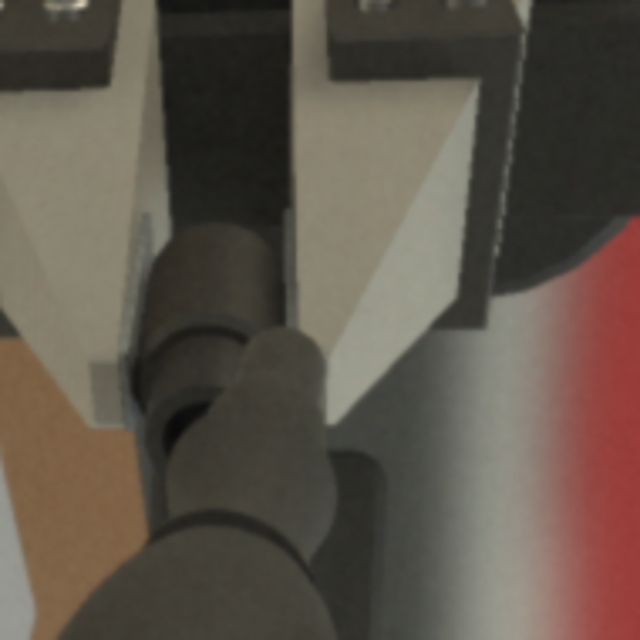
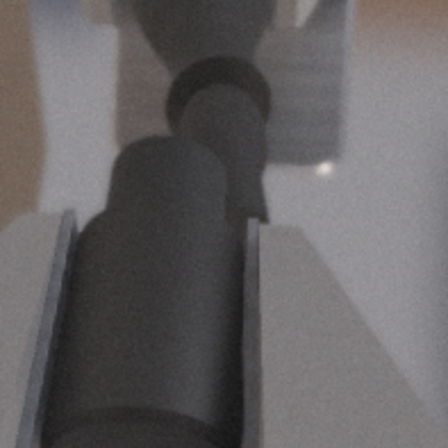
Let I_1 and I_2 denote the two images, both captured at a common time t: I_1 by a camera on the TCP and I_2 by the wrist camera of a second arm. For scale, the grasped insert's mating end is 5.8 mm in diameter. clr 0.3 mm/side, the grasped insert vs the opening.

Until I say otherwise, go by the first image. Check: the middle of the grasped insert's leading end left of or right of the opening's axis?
right

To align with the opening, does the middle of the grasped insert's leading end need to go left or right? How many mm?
5.3 mm left

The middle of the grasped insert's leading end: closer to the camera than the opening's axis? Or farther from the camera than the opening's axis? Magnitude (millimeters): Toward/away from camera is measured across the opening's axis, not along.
6.5 mm closer

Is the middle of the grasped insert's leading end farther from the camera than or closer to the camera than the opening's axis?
closer

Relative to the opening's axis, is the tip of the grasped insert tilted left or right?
right

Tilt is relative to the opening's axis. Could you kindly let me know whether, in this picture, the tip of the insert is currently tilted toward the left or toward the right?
The tip is tilted toward the right.

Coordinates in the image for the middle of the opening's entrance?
[205, 441]

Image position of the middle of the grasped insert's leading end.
[284, 364]

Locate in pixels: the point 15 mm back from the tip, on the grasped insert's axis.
[252, 487]

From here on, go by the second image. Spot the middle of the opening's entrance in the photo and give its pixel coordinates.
[168, 178]

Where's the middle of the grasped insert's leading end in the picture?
[237, 230]

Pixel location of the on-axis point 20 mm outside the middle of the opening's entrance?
[183, 25]

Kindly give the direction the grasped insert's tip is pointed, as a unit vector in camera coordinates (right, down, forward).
[0.08, 0.76, -0.64]

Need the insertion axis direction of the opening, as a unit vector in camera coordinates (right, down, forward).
[-0.05, 0.77, -0.64]

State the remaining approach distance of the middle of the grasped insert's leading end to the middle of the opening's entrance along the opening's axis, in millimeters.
0.5 mm

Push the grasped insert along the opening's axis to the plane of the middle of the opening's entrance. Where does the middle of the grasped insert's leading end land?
[236, 235]

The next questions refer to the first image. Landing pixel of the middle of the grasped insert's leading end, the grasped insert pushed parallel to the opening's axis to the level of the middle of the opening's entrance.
[284, 360]

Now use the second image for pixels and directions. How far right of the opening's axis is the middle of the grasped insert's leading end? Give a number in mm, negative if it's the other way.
5.7

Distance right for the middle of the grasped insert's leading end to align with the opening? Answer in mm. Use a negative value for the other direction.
-5.7
